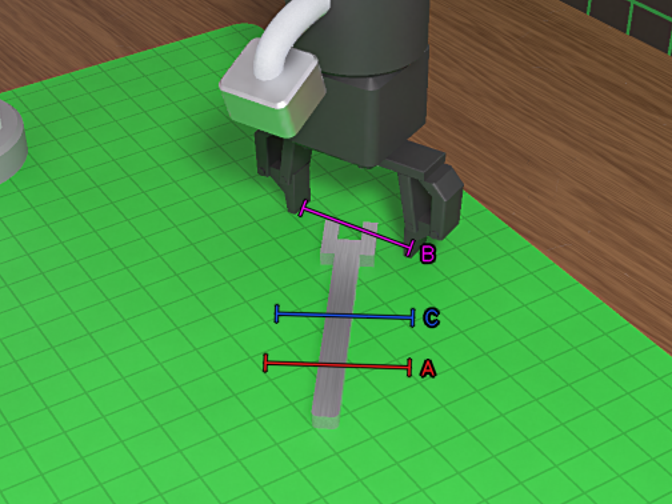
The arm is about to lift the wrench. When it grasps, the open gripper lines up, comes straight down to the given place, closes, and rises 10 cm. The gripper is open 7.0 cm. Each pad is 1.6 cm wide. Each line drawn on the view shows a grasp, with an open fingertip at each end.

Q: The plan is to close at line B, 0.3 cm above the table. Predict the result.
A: It swings in the fingers, since they grip too far from its center of mass.
